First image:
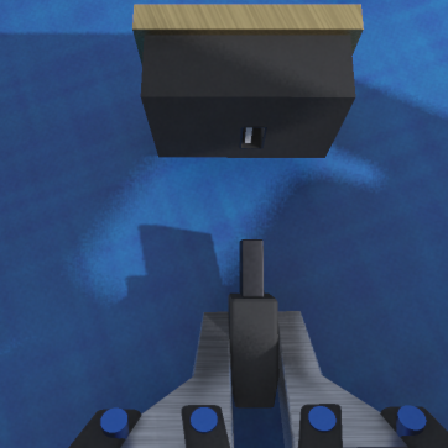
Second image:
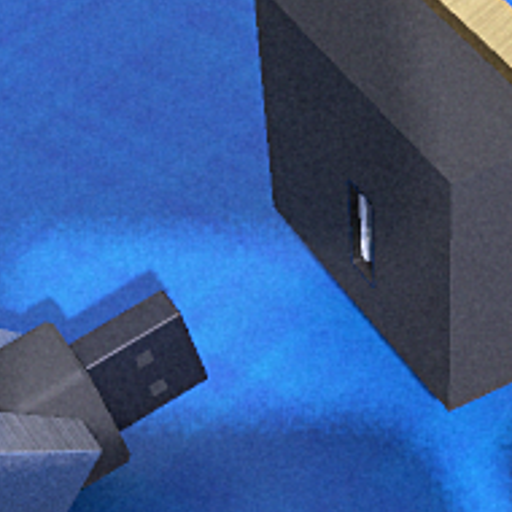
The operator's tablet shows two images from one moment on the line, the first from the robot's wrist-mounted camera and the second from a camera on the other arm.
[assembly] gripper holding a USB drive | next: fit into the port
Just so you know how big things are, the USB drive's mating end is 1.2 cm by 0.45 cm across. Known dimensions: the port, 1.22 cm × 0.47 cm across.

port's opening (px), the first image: (252, 138)
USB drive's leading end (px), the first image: (250, 239)
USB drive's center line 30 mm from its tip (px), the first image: (252, 382)
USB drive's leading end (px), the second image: (186, 334)
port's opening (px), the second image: (361, 234)
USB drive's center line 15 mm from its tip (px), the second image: (68, 404)
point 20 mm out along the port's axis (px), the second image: (203, 300)
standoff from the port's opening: 22.4 mm
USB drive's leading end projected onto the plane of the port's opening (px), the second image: (360, 260)
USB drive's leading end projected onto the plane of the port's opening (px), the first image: (249, 145)

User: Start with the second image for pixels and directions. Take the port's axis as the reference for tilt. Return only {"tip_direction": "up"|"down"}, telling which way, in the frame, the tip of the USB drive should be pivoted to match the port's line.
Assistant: {"tip_direction": "down"}

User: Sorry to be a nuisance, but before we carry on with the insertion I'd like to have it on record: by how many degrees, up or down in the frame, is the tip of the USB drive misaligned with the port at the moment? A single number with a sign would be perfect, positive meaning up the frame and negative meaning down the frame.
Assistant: +8°

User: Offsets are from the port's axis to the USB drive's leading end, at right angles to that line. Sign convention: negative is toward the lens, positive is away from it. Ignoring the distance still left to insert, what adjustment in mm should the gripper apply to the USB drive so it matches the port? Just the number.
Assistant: -3.5

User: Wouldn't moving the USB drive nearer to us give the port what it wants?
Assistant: Yes

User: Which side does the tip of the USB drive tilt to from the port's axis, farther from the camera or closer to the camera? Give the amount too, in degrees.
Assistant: closer, 8°

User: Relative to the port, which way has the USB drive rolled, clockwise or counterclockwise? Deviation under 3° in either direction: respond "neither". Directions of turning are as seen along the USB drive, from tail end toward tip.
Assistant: neither

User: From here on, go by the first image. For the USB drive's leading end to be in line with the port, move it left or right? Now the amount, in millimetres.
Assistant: right, 0.7 mm

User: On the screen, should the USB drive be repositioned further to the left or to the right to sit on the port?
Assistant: It should be repositioned further to the right.
